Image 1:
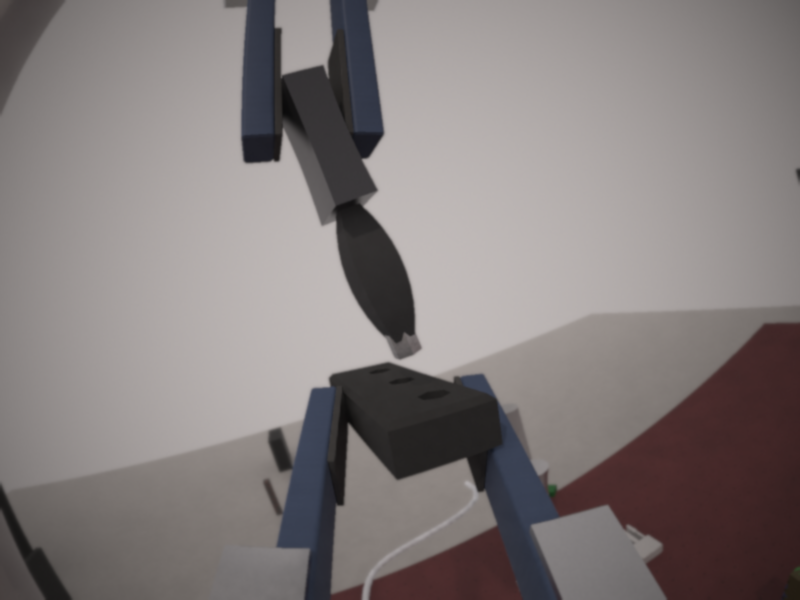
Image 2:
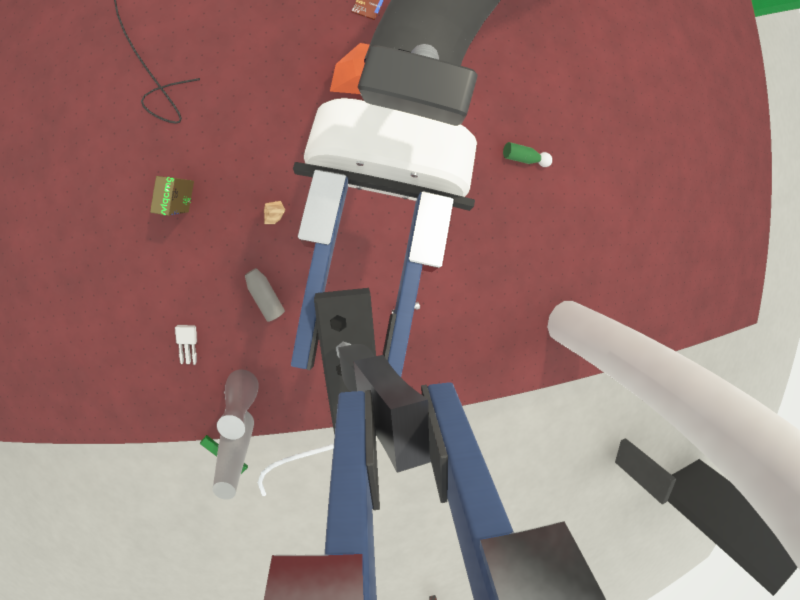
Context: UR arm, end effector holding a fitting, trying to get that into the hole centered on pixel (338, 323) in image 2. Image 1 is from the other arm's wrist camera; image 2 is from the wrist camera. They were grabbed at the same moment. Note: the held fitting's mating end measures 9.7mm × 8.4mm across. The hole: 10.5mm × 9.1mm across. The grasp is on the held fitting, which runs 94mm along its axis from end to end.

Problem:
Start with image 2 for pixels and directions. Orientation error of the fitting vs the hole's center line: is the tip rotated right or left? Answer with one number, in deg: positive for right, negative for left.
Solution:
-14
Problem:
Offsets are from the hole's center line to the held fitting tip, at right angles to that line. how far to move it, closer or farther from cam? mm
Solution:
closer, 11.0 mm
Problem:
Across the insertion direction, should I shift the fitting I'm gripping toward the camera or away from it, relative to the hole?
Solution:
I should shift it toward the camera.
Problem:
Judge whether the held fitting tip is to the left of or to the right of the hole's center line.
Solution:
Right
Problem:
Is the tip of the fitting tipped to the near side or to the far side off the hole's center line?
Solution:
Far side
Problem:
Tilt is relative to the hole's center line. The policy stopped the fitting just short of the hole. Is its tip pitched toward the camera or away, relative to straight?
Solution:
Its tip is pitched away from the camera.
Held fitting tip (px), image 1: (408, 353)
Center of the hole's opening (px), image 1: (433, 394)
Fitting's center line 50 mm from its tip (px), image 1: (346, 208)
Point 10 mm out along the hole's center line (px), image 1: (428, 362)
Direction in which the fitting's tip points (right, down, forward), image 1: [0.39, 0.92, 0.10]
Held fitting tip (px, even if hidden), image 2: (343, 349)
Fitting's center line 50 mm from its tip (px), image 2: (371, 386)
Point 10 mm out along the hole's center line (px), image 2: (338, 329)
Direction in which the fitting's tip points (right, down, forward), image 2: [-0.37, -0.22, 0.90]
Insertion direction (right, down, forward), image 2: [-0.14, -0.26, 0.96]
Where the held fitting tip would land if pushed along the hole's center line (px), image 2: (343, 341)
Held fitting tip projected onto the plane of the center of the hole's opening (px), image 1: (414, 390)
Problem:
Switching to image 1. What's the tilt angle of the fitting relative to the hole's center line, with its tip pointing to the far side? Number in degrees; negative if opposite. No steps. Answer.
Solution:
6
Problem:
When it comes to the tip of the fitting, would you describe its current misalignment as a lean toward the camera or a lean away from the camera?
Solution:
Away
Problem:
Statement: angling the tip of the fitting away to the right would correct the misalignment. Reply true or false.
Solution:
false
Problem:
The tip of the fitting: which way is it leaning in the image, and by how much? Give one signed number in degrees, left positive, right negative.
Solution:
-13°
